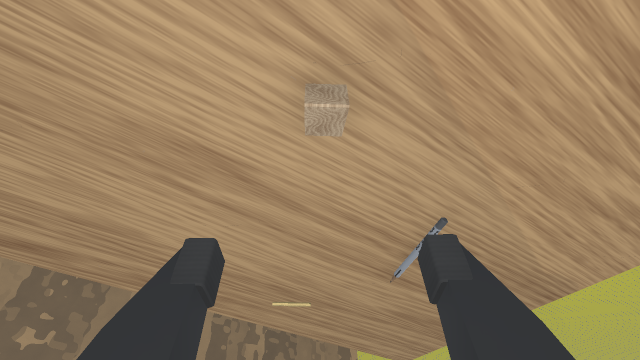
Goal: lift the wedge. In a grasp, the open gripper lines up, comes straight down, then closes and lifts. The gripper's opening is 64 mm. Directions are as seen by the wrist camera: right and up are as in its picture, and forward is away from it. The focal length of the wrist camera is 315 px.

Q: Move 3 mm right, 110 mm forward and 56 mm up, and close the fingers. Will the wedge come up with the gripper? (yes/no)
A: no

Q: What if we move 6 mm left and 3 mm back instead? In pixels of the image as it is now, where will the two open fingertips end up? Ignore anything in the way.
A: (197, 252) and (403, 249)

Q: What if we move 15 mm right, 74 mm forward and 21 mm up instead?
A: (290, 183) and (405, 181)

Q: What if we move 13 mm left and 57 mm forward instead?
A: (230, 224) and (357, 222)

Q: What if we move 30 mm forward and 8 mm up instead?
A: (244, 215) and (397, 212)

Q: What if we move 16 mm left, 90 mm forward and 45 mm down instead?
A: (241, 290) and (346, 288)

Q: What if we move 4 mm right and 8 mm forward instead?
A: (241, 245) and (426, 242)

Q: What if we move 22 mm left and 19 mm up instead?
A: (154, 192) and (353, 189)

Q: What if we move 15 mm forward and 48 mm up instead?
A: (234, 111) and (407, 108)
